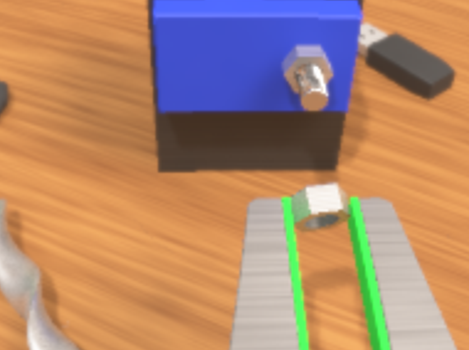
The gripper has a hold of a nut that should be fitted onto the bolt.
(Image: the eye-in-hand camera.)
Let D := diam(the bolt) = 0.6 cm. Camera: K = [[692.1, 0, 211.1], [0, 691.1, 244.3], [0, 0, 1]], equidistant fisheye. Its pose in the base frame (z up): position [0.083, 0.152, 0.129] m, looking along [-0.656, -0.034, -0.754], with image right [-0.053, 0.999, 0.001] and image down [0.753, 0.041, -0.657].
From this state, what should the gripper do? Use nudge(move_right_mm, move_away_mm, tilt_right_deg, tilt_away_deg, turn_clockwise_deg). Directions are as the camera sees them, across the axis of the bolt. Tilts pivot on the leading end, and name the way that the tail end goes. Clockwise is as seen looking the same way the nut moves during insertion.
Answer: nudge(3.2, 2.3, -2, -24, 0)
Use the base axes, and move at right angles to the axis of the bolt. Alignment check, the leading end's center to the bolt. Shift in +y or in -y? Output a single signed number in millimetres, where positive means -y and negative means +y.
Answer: -3.6
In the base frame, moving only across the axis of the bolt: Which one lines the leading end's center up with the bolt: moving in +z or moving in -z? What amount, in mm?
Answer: -z, 1.4 mm
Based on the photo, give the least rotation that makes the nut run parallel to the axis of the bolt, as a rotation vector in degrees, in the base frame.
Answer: [2, -22, -8]
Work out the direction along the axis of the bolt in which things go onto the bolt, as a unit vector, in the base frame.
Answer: [-1.00, -0.07, 0.00]
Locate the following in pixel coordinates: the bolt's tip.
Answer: (314, 101)
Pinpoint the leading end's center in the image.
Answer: (316, 195)
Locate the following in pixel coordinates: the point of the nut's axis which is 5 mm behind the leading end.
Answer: (321, 221)
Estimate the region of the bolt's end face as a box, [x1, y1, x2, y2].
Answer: [301, 90, 327, 111]
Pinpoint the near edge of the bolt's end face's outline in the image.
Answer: (312, 90)
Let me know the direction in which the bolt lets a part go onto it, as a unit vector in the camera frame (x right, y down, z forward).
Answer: [-0.02, -0.75, 0.66]
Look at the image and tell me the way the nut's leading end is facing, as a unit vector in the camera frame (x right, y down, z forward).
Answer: [-0.15, -0.94, 0.32]
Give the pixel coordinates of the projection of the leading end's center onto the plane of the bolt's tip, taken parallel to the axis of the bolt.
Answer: (298, 95)
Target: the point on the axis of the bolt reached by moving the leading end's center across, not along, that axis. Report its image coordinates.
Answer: (334, 200)
